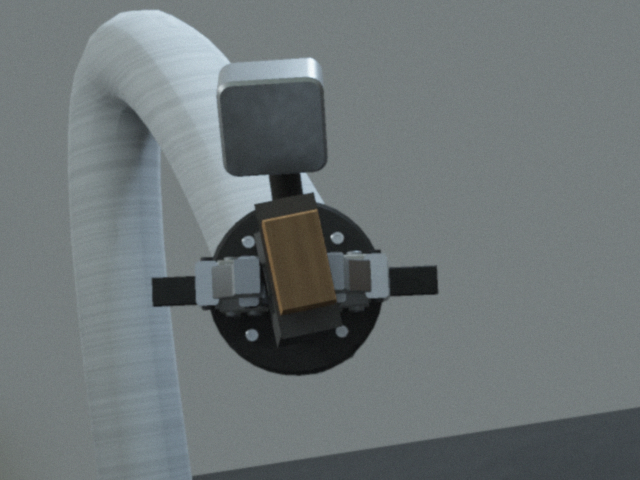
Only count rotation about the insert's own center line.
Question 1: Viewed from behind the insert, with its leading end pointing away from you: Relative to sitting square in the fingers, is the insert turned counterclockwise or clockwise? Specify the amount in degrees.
clockwise, 9.5°
